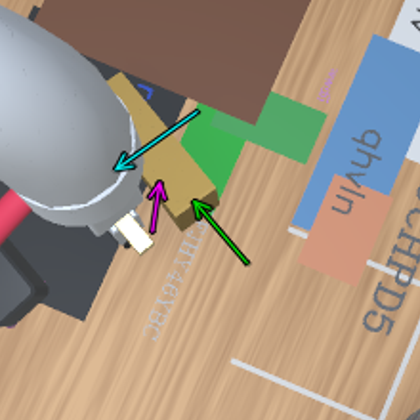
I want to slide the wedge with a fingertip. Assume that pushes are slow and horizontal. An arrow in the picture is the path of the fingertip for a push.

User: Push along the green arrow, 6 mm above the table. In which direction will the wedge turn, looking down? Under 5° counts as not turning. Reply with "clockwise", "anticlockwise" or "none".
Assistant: none
